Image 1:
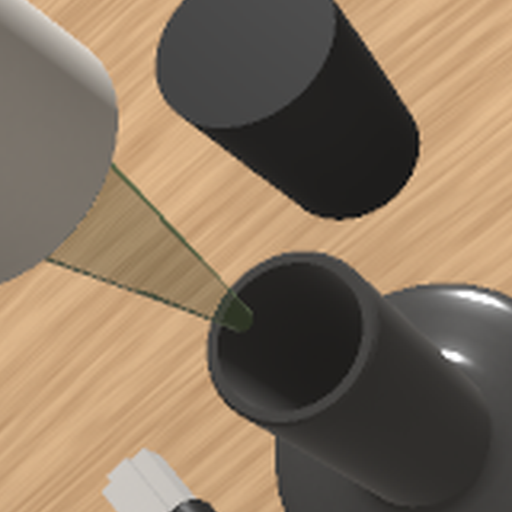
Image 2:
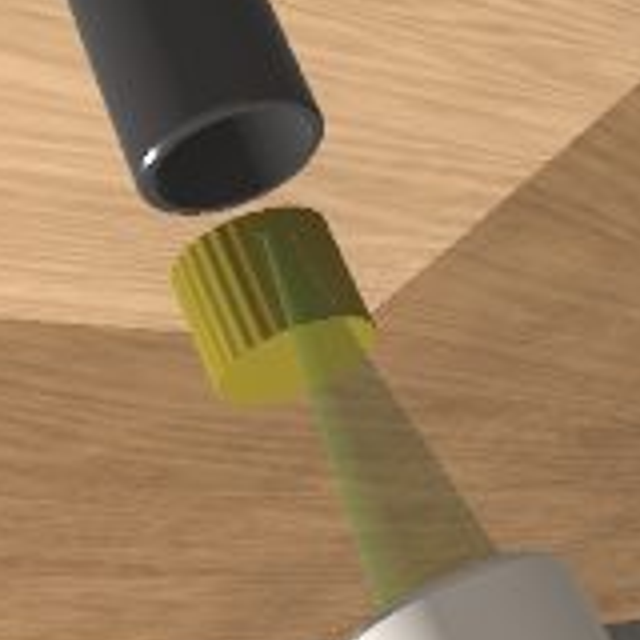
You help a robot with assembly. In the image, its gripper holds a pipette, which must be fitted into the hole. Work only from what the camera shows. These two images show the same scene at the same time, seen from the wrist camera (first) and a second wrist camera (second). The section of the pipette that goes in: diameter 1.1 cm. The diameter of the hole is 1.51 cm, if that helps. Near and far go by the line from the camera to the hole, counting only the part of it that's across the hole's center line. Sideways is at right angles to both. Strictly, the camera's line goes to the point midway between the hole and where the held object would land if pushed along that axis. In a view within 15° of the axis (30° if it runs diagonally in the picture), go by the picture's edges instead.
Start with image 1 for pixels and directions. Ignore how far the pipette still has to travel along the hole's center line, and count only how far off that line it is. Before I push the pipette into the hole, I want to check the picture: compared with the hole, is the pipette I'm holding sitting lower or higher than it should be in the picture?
lower
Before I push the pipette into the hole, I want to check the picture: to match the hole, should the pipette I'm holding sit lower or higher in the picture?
higher
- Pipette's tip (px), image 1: (242, 320)
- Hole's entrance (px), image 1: (288, 336)
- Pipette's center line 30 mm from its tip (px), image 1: (55, 196)
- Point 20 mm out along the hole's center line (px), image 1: (186, 263)
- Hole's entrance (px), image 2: (233, 160)
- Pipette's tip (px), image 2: (273, 230)
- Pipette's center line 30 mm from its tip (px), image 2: (416, 534)
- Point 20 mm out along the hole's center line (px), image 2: (318, 353)
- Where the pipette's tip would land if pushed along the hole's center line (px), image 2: (243, 162)
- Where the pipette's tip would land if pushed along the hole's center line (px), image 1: (277, 344)
